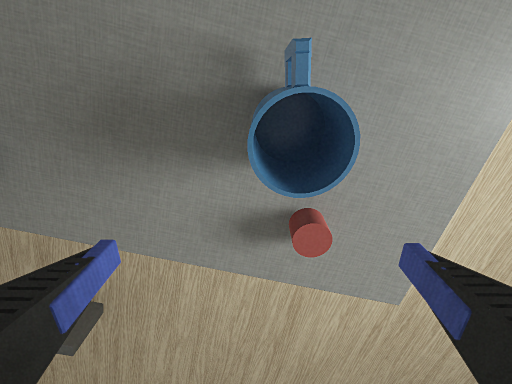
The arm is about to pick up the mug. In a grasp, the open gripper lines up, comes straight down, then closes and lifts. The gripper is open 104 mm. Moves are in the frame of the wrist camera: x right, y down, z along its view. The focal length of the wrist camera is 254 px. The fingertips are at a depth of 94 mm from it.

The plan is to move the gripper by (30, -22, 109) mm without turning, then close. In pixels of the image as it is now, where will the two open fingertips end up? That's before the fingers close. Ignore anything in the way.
(229, 191) and (360, 192)

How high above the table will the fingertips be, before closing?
69 mm

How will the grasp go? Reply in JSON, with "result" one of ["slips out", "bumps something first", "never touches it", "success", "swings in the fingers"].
{"result": "slips out"}
